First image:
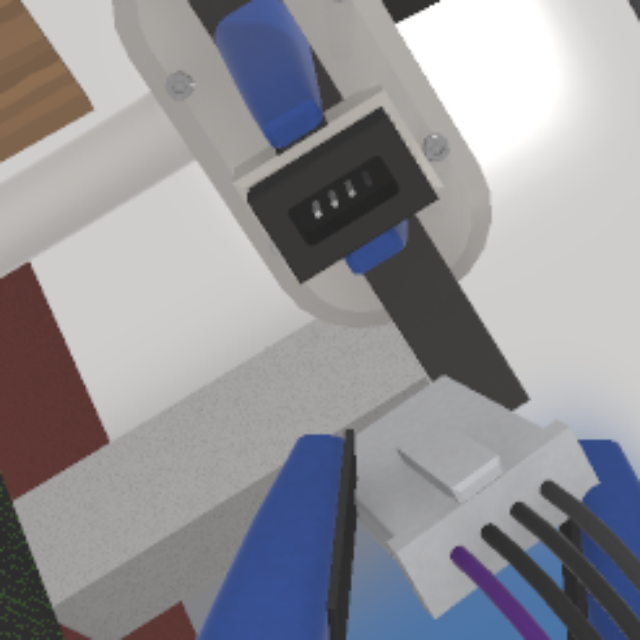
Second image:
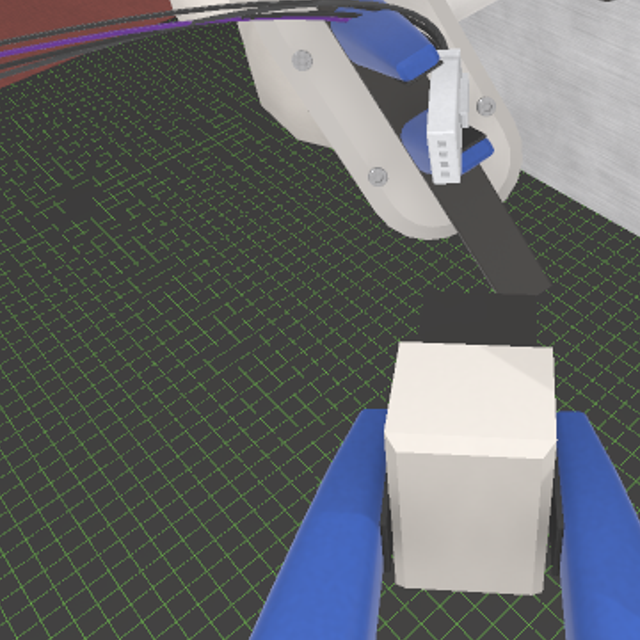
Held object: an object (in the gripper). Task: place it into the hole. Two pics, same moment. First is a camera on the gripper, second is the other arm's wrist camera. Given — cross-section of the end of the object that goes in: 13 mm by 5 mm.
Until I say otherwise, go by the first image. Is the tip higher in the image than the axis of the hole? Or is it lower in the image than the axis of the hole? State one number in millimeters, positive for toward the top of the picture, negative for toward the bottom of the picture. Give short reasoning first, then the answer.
Tip at (395, 440), hole at (344, 201)
Gap along the axis ≈ 54.4 mm
Pushed straight in, it lands at (351, 273)
Its miss has a component of 72.3 px toward the bottom of the picture
Scale that way ≈ 7.78 px/mm
Offset = 72.3 / 7.78 = 9.3 mm
=> -9.3

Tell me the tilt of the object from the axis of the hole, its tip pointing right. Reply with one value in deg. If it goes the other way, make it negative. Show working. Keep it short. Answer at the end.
Tip at (395, 440)
20 mm back along its center line: (496, 515)
If it were straight, that would be at (425, 556)
The difference has a component of 72.2 px right
At about 14.68 px/mm, that's 72.2 / 14.68 = 4.9 mm
Its rear end leans asin(4.9 / 20) = 14° that way, so its tip points left
=> -14

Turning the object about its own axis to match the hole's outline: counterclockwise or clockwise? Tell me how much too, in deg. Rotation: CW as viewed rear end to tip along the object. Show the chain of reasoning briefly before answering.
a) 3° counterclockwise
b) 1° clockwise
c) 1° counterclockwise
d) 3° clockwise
Across its tip, its midline runs from (329, 486) to (457, 397)
Matched to the hole, that would run from (332, 489) to (455, 393)
So it's rolled about 3° clockwise
=> a

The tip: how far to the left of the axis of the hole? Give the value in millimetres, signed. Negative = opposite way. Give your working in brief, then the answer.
Tip at (395, 440), hole at (344, 201)
Gap along the axis ≈ 54.4 mm
Pushed straight in, it lands at (351, 273)
Its miss has a component of 6.4 px right
Scale that way ≈ 7.96 px/mm
Offset = 6.4 / 7.96 = 0.8 mm
=> -0.8

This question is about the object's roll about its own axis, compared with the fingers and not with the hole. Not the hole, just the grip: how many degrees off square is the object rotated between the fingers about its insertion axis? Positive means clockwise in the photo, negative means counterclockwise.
-30°

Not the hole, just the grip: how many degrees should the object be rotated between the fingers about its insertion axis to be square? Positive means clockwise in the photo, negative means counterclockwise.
30°

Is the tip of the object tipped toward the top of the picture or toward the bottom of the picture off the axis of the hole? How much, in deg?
7° down
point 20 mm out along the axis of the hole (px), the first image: (355, 237)
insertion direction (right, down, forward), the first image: [-0.10, -0.16, 0.98]
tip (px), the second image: (443, 159)
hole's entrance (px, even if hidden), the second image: (478, 357)
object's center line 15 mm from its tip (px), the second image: (447, 101)
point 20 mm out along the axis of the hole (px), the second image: (484, 258)
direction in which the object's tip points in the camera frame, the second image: [-0.03, 0.78, -0.63]
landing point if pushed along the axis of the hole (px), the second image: (410, 379)

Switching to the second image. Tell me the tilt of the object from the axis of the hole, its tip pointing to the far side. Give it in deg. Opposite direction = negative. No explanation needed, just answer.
16

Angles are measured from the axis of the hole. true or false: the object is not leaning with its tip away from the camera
false
